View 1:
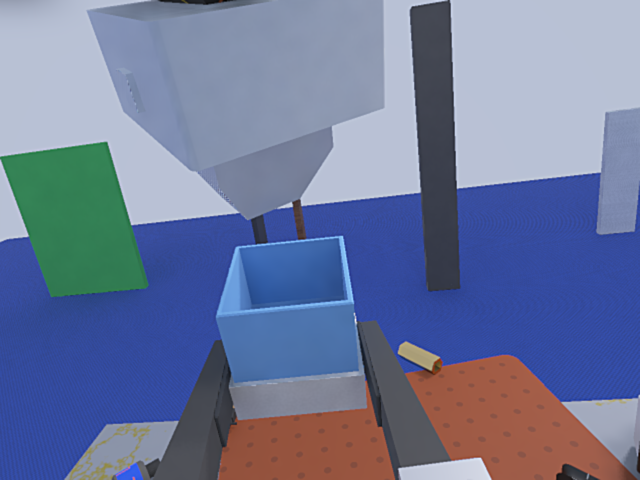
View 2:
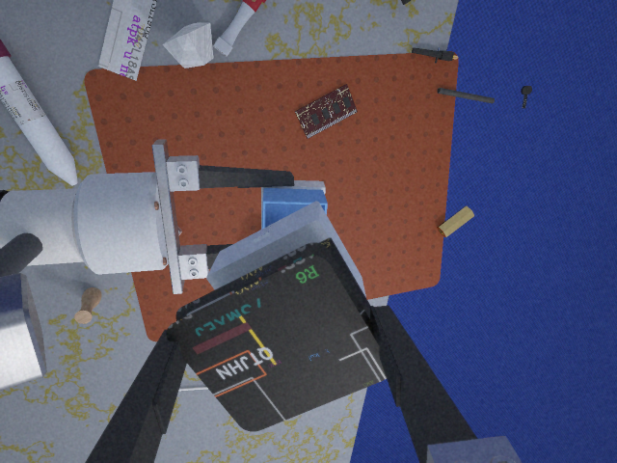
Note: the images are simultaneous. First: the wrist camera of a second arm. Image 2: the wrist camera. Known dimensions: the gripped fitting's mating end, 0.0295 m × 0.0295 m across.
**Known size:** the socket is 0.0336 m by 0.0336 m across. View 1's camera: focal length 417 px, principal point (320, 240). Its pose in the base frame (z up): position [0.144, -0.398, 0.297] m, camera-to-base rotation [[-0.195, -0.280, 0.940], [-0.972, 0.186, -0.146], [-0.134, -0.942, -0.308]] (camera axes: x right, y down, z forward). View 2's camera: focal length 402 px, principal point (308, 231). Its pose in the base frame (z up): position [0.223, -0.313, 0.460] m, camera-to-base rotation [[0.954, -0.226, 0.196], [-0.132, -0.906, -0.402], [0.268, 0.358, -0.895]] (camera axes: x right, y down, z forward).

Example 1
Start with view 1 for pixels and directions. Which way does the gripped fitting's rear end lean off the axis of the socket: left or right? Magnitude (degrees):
Left, 1°

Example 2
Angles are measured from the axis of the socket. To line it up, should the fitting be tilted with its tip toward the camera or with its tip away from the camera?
Tilt it 5° with its tip toward the camera.

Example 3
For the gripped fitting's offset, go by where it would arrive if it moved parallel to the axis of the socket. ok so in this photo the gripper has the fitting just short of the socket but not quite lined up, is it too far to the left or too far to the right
too far to the left

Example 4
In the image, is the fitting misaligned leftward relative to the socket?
Yes

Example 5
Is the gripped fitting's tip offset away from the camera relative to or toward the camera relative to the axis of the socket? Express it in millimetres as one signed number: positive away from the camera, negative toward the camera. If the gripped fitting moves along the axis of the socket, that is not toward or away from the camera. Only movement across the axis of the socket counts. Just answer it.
-0.6

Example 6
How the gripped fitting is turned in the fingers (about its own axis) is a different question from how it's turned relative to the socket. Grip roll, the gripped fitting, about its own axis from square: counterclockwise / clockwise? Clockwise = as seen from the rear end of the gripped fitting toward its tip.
Counterclockwise

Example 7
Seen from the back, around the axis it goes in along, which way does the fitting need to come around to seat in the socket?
Clockwise

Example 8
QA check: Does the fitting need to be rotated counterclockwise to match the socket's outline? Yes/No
No

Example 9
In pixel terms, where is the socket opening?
(286, 270)

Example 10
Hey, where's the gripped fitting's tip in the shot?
(260, 198)

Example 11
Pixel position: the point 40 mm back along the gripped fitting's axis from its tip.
(227, 33)

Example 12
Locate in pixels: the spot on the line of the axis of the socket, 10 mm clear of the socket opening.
(282, 241)

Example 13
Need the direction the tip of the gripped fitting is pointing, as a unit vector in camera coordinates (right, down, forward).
[0.10, 0.82, 0.57]

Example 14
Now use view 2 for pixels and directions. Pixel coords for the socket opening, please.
(293, 231)

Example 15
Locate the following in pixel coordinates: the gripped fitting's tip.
(293, 244)

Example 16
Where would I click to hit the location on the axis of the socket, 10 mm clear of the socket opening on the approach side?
(294, 238)

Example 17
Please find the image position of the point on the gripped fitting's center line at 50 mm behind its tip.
(287, 295)

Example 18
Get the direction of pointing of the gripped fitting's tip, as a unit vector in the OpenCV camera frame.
[0.02, -0.39, 0.92]

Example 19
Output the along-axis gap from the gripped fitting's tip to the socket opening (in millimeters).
24.5 mm

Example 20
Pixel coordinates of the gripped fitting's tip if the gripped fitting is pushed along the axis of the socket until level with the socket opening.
(292, 226)

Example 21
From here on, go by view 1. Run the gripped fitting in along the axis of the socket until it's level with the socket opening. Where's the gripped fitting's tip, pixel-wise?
(274, 274)
